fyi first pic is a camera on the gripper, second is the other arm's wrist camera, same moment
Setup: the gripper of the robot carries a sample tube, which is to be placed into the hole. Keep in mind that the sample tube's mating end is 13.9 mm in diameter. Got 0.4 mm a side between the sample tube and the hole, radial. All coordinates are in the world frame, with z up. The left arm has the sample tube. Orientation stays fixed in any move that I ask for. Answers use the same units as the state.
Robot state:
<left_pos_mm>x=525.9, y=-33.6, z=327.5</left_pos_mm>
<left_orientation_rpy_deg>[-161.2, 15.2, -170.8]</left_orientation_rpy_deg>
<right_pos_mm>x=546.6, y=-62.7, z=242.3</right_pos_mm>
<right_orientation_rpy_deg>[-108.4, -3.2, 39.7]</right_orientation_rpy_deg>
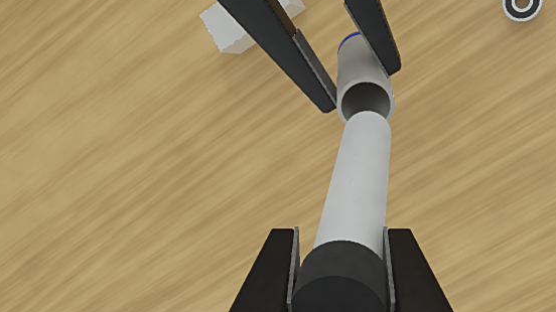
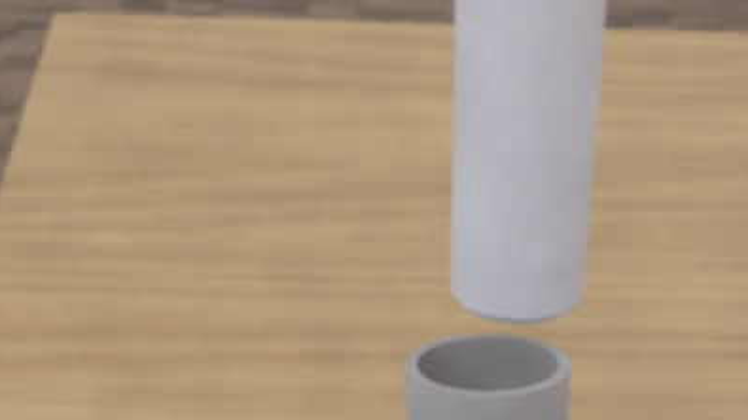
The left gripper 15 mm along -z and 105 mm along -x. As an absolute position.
x=420.9, y=-33.6, z=312.5
